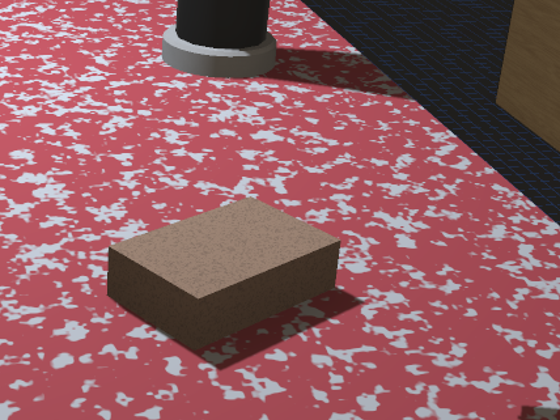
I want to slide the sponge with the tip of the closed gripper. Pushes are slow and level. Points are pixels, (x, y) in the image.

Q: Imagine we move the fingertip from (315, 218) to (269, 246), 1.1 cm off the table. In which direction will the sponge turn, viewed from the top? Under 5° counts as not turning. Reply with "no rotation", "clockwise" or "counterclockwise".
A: no rotation
